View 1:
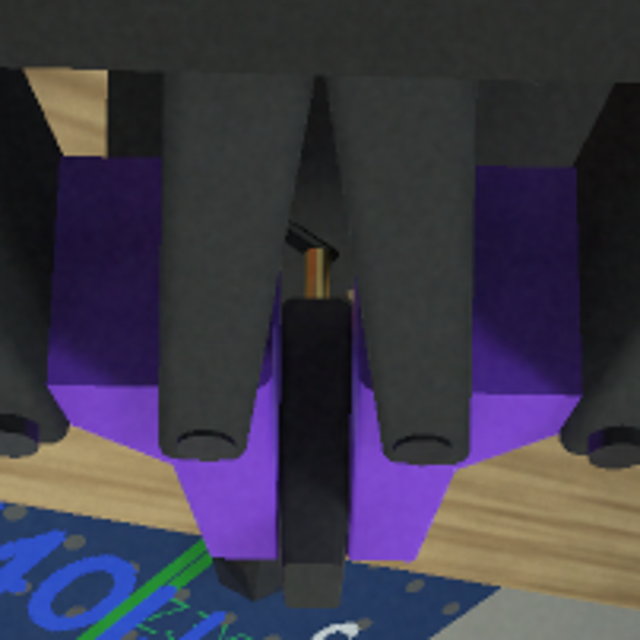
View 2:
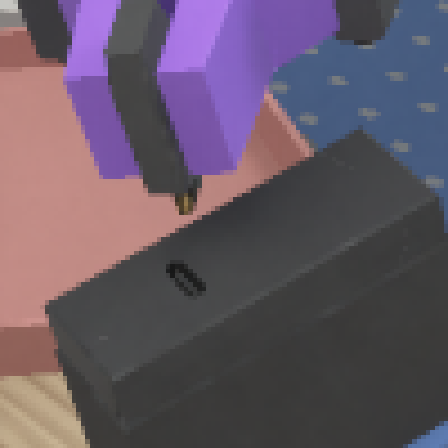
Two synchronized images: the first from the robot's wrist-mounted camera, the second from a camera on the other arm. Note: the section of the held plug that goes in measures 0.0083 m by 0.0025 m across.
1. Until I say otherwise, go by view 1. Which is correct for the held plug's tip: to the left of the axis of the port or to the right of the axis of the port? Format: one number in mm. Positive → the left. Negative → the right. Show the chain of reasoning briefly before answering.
Leading end at (317, 269), port at (306, 243)
Gap along the axis ≈ 8.6 mm
Pushed straight in, it lands at (315, 193)
Its miss has a component of 10.0 px to the right
Scale that way ≈ 9.81 px/mm
Offset = 10.0 / 9.81 = 1.0 mm
So: -1.0
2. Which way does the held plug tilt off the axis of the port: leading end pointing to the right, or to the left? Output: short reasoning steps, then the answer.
Leading end at (317, 269)
30 mm back along its center line: (313, 559)
If it were straight, that would be at (325, 554)
The difference has a component of 12.3 px to the left
At about 10.74 px/mm, that's 12.3 / 10.74 = 1.1 mm
Its rear end leans asin(1.1 / 30) = 2° that way, so its leading end points to the right
So: Right
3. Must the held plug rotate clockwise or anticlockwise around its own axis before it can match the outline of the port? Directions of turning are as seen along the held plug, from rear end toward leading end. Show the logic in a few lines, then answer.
Across its leading end, its midline runs from (304, 269) to (330, 269)
Matched to the port, that would run from (307, 274) to (326, 265)
So it's rolled about 42° clockwise
So: Anticlockwise
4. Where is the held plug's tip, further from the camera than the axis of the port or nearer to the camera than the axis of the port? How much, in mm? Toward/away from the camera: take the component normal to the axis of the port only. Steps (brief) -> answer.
View 1: leading end at (317, 269), port at (306, 243)
View 2: leading end at (190, 196), port at (185, 279)
Let g be the gap along the axis, d the offset away from view 1's camera, and s the offset to the right in view 1
s ≈ 1.0 mm
In view 1 it looks 2.5 mm out along the axis: 0.83 g + 0.56 d = 2.5
In view 2 it looks 11.3 mm out along the axis: 0.74 g - 0.62 d - 0.25 s = 11.3
Solving: g = 8.6 mm, d = -8.3 mm
So: 8.3 mm nearer
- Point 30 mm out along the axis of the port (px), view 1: (313, 507)
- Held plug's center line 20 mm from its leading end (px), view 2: (154, 94)
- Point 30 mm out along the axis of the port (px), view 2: (139, 121)
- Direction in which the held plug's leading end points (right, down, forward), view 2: [0.29, 0.69, 0.67]
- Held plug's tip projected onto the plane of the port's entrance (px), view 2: (202, 239)
